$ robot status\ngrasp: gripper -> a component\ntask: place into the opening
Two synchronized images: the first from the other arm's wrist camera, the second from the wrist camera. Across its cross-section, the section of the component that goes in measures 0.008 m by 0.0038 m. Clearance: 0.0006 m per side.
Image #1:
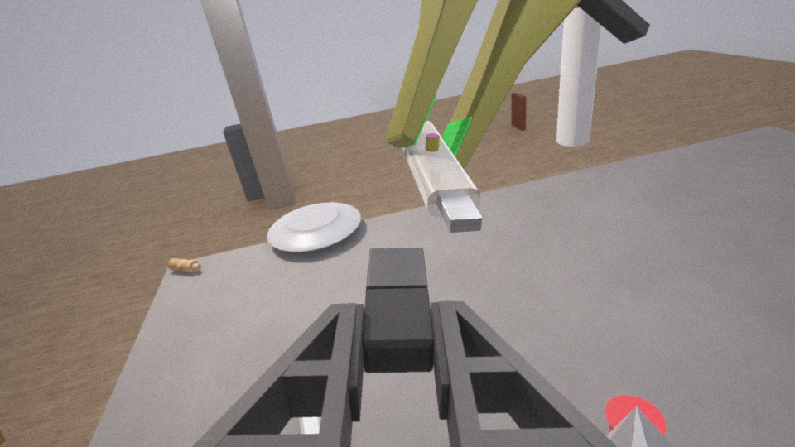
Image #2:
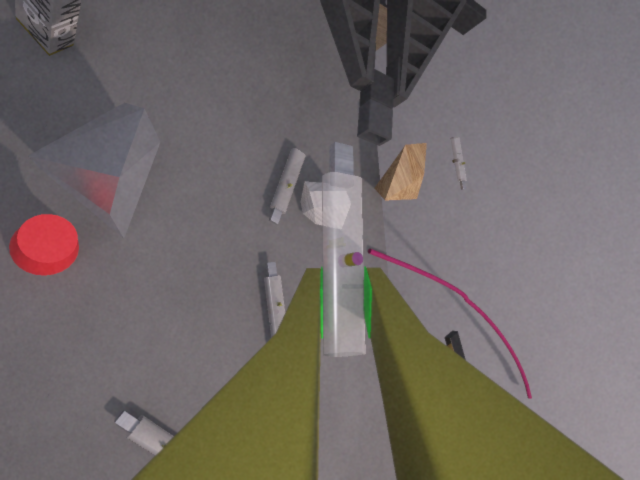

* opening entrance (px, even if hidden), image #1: [396, 262]
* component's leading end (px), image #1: [466, 225]
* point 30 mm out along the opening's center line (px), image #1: [395, 199]
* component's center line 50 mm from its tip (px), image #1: [426, 152]
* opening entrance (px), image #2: [374, 137]
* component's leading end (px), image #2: [341, 145]
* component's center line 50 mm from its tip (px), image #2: [343, 286]
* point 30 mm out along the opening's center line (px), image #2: [369, 210]
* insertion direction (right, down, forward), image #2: [0.09, -0.97, 0.23]
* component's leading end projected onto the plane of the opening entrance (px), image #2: [343, 119]
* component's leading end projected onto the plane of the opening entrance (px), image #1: [473, 249]
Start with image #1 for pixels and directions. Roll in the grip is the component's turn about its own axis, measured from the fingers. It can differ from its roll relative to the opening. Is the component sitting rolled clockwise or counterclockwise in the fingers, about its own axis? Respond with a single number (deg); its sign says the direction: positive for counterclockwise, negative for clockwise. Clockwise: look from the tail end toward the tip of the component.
-31
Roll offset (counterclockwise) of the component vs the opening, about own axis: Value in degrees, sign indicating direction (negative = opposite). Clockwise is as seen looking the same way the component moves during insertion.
+1
